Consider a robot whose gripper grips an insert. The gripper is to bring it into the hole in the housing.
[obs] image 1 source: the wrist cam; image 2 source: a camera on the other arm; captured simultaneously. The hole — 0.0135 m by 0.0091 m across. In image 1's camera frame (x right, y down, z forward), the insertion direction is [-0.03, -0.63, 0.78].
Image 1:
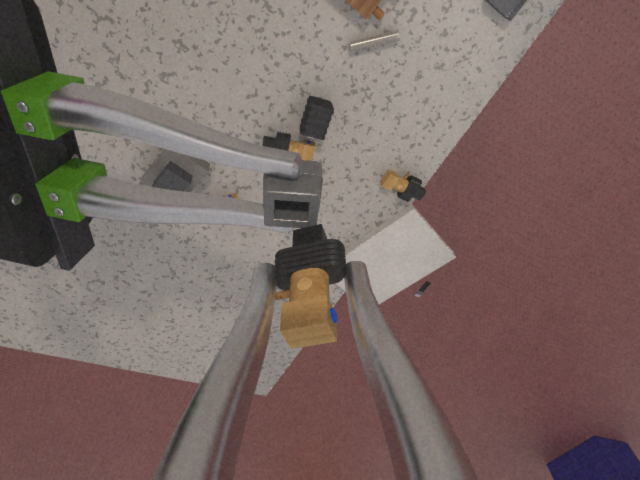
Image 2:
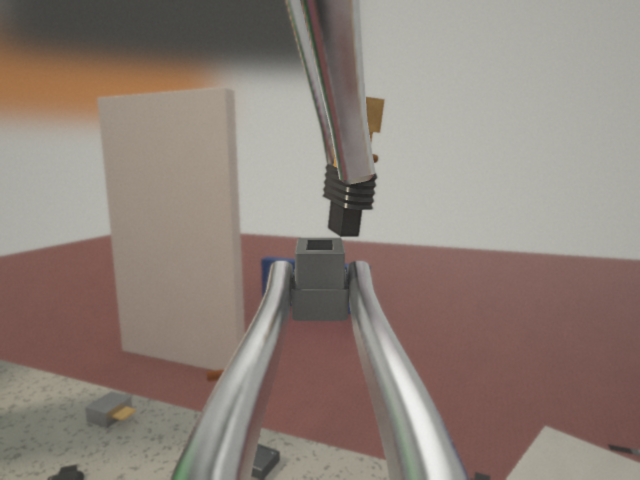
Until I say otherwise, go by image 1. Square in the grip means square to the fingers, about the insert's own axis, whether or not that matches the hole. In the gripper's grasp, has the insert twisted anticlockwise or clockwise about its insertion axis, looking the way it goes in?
Anticlockwise
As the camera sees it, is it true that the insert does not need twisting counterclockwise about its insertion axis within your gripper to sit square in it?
Yes
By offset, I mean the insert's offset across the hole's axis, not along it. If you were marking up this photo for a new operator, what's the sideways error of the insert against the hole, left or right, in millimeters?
Right, 7.6 mm
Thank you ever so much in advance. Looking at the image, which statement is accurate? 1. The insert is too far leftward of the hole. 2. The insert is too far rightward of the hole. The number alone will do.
2
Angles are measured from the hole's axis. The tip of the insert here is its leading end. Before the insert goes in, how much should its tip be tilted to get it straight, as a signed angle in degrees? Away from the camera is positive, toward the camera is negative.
+6°
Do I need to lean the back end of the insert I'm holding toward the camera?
Yes.
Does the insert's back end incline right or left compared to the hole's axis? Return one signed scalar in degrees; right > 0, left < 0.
-1
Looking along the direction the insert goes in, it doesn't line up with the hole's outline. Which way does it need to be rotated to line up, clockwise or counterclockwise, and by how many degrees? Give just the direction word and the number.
clockwise 22
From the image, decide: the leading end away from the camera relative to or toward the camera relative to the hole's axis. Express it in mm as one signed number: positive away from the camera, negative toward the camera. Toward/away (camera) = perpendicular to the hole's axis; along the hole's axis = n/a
9.0
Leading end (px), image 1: (310, 233)
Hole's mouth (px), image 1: (291, 211)
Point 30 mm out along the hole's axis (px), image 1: (289, 262)
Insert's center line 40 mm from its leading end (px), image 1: (309, 315)
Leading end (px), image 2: (342, 232)
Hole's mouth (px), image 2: (319, 244)
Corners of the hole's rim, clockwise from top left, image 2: (307, 239), (332, 239), (333, 249), (306, 249)
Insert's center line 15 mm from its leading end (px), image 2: (347, 193)
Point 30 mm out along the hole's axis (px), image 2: (319, 158)
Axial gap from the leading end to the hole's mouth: 2.3 mm
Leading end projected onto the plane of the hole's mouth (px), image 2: (342, 238)
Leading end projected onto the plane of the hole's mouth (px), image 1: (310, 229)
